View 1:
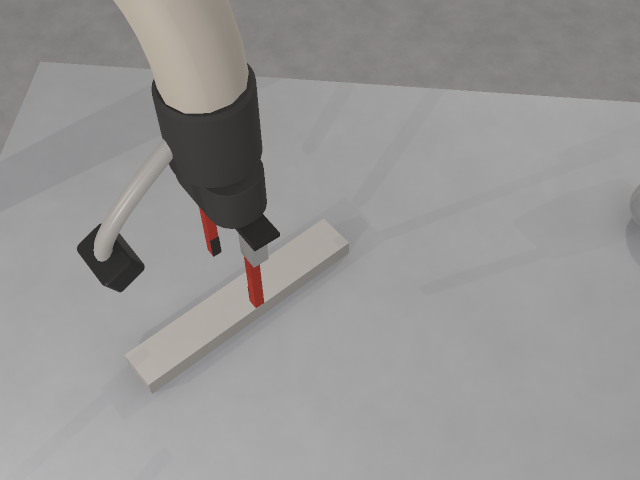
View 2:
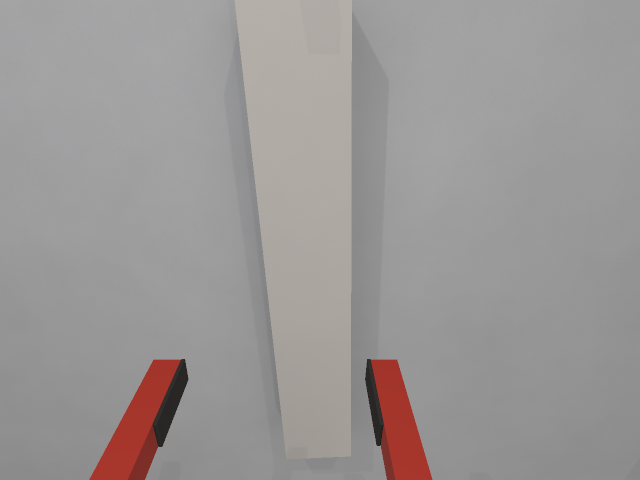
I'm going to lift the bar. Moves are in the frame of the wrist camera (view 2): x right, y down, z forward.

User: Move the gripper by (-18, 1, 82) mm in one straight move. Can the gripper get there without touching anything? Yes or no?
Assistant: No

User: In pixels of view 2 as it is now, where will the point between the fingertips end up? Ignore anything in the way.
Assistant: (261, 318)

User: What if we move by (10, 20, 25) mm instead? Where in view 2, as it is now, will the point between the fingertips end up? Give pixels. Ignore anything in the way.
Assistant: (309, 396)

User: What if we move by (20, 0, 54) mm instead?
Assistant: (332, 329)

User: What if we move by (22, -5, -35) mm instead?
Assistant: (351, 399)

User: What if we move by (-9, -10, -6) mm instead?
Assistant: (245, 343)

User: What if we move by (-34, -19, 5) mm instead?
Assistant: (178, 310)

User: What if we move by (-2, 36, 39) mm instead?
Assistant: (281, 421)

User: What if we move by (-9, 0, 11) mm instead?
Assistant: (254, 358)

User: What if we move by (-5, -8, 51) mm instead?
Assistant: (278, 312)
